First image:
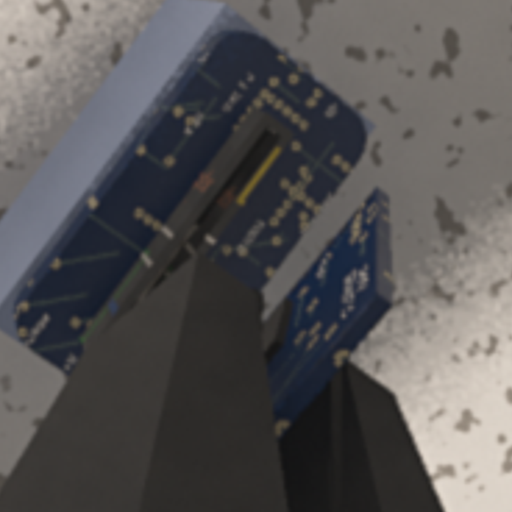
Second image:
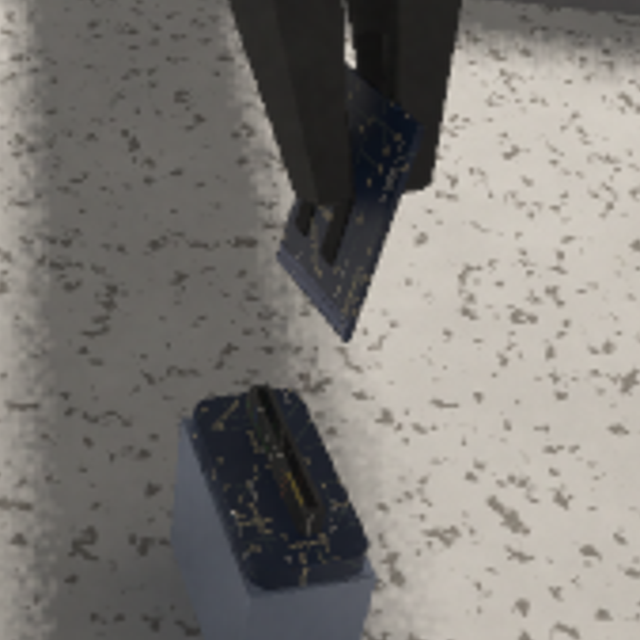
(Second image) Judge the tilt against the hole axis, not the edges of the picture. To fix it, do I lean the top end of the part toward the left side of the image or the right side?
Left side
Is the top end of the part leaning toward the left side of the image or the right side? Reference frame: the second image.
Right side
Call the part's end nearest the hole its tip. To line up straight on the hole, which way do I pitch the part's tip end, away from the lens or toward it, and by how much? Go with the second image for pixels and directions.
Away from the lens, 18°
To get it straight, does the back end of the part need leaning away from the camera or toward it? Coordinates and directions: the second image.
Toward the camera
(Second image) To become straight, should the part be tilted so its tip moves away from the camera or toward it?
It should be tilted so its tip moves away from the camera.
